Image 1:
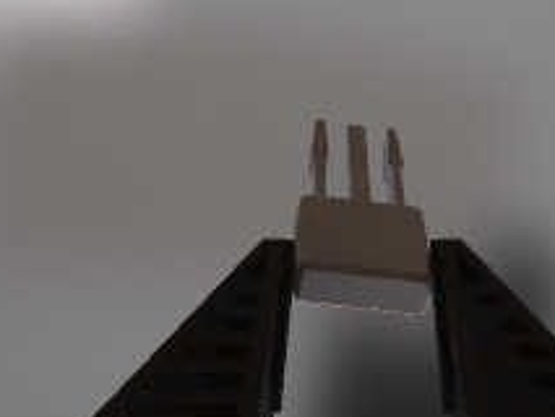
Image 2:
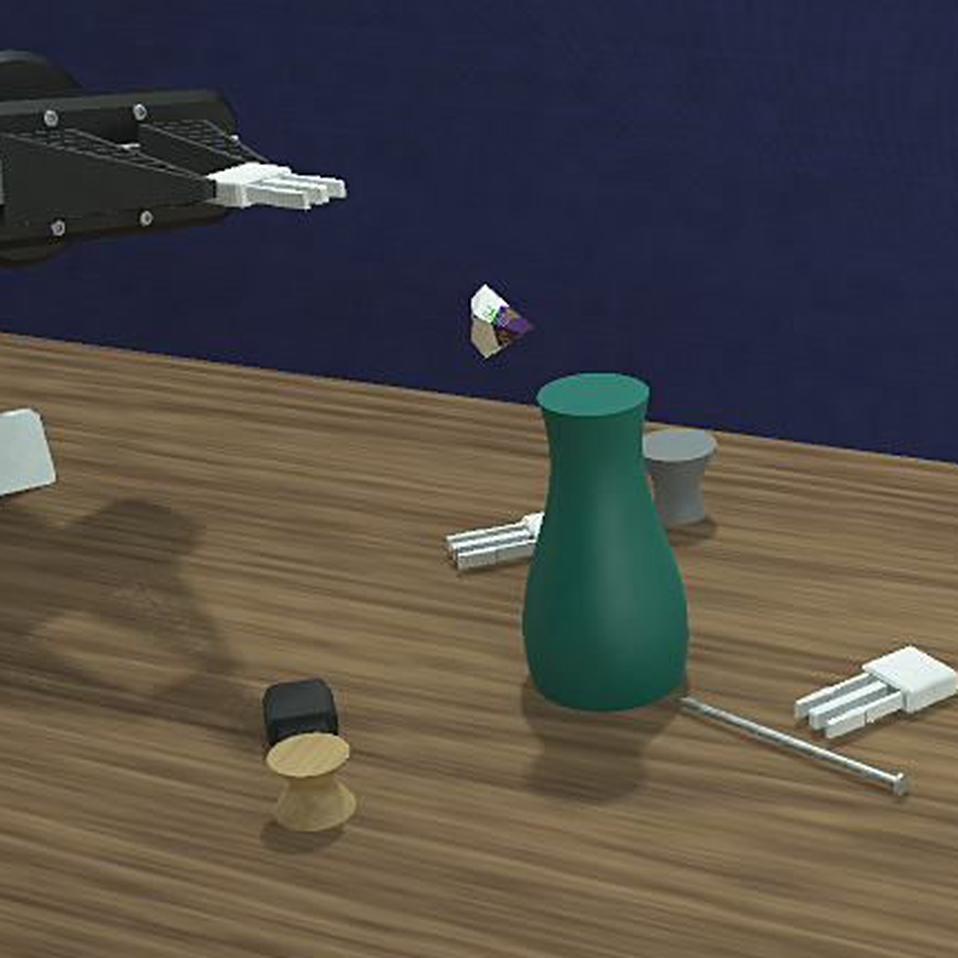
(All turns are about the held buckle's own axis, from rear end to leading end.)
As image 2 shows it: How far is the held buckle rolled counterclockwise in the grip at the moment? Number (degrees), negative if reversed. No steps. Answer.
10
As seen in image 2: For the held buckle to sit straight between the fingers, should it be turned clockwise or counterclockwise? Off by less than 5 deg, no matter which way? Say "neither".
Clockwise
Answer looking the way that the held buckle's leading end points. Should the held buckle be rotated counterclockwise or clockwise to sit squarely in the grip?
Counterclockwise
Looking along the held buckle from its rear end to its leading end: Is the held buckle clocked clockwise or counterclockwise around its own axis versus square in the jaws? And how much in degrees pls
10 deg clockwise
